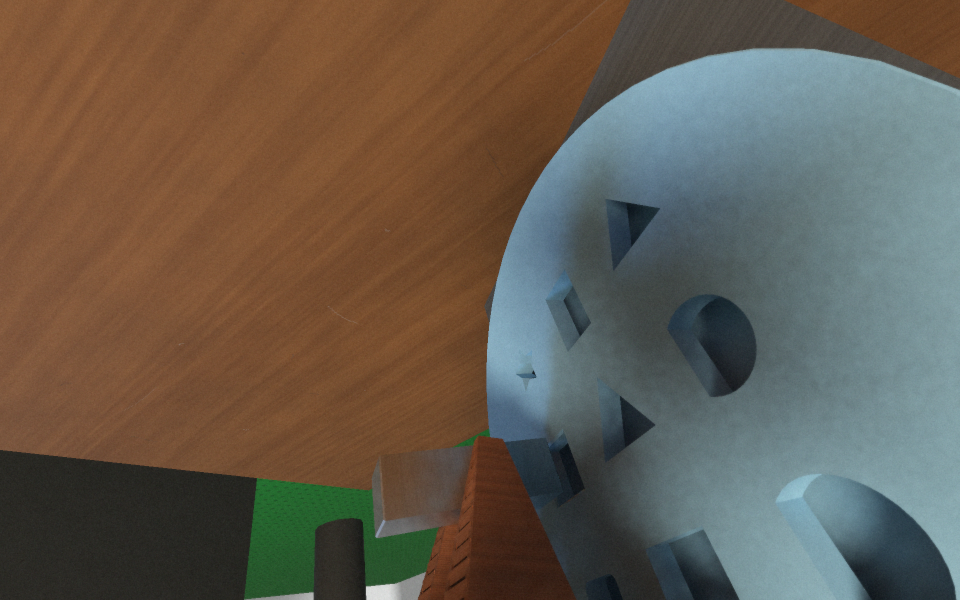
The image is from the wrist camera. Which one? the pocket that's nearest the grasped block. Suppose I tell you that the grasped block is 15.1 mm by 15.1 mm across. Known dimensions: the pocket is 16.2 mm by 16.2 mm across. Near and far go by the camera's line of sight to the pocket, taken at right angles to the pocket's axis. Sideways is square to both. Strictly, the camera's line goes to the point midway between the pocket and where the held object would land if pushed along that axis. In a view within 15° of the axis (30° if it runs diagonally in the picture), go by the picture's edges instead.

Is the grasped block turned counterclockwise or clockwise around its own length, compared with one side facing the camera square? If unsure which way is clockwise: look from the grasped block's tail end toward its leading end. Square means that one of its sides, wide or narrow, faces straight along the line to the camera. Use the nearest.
Counterclockwise
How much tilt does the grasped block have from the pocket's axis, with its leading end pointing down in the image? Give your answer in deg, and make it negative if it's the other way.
0
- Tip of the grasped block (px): (544, 473)
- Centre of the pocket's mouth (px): (560, 469)
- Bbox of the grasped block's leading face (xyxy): [527, 439, 563, 506]
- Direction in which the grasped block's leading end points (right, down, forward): [0.93, 0.03, 0.37]
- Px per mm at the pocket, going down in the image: 3.7
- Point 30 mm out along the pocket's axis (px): (466, 482)
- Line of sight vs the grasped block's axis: 61°
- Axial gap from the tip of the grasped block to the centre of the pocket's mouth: 5.5 mm
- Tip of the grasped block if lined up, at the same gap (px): (544, 471)
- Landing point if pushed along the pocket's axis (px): (560, 470)
